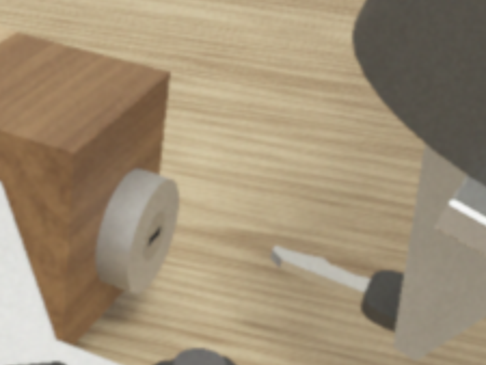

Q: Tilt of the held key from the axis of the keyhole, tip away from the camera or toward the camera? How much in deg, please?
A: Toward, 6°
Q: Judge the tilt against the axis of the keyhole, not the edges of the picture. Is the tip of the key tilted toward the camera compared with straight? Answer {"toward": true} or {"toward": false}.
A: {"toward": true}
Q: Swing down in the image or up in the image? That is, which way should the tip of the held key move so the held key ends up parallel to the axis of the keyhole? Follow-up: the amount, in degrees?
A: Down, 4°
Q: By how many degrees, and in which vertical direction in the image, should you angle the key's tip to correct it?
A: 4° down
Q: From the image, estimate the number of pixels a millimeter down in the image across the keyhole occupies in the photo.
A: 4.2
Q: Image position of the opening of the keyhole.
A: (154, 236)
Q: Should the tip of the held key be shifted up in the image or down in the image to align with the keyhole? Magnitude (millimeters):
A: Down, 5.0 mm
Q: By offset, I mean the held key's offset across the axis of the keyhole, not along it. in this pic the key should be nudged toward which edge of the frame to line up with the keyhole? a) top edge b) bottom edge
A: b
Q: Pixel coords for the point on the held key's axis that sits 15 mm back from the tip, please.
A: (337, 277)
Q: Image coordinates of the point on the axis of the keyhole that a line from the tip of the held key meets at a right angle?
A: (268, 273)
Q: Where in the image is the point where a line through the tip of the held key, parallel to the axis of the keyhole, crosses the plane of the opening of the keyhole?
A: (157, 214)
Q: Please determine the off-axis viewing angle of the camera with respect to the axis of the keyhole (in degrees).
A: 72°
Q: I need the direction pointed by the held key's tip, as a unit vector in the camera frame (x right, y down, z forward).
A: [-0.86, -0.34, 0.37]
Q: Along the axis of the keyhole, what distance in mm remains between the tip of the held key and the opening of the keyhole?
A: 28.3 mm
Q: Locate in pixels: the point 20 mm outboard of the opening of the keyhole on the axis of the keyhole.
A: (233, 262)
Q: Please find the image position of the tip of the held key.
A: (272, 251)
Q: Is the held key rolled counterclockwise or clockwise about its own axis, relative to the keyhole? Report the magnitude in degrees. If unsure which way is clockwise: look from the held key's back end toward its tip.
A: Hard to tell from this view: somewhere between 20° clockwise and 15° counterclockwise. I'd look again from closer, or from another side.
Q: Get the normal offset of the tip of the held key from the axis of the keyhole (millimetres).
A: 5.6 mm
